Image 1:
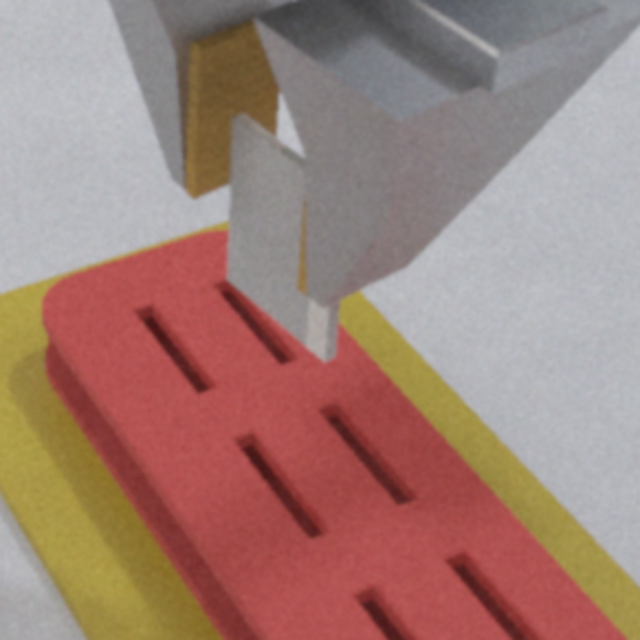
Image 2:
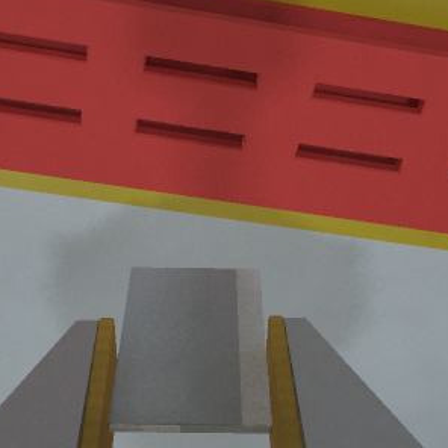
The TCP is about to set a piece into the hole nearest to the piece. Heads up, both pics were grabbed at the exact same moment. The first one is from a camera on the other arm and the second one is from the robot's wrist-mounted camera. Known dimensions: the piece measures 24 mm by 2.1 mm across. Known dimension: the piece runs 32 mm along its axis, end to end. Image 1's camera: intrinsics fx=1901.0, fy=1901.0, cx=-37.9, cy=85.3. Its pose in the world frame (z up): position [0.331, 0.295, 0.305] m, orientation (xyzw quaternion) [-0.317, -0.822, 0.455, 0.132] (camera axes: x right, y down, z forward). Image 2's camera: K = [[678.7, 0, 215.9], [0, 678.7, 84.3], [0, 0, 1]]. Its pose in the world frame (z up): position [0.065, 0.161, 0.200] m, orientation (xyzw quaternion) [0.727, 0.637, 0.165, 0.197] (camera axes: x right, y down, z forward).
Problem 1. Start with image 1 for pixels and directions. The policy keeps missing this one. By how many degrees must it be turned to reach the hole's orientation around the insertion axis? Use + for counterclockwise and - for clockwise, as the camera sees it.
-9°
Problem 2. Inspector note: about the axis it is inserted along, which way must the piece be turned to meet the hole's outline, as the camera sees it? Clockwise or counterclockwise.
clockwise
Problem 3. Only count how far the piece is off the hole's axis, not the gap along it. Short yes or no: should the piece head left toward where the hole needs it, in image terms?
No
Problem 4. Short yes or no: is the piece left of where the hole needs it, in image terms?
Yes
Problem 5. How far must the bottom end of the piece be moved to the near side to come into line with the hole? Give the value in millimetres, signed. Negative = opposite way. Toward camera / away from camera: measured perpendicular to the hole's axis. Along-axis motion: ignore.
-4.5
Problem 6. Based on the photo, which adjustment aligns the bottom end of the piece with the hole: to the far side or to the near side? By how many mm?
Far side, 4.5 mm
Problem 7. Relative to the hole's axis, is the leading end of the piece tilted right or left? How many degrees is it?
Left, 1°
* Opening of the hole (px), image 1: (280, 482)
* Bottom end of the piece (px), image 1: (279, 318)
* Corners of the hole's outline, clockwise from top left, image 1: (233, 438), (253, 431), (331, 530), (310, 537)
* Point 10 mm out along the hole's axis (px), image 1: (282, 439)
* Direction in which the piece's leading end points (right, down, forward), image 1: [0.05, 0.83, 0.55]
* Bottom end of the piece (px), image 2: (195, 271)
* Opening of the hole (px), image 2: (190, 134)
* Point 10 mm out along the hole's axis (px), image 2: (188, 159)
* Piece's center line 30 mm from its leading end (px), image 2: (190, 416)
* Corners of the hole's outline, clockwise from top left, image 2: (137, 119), (245, 136), (242, 149), (135, 133)
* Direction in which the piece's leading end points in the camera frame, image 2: [0.00, -0.48, 0.88]
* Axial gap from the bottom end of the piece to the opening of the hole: 40.4 mm
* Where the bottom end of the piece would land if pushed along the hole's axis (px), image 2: (202, 147)
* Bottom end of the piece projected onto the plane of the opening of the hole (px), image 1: (274, 501)
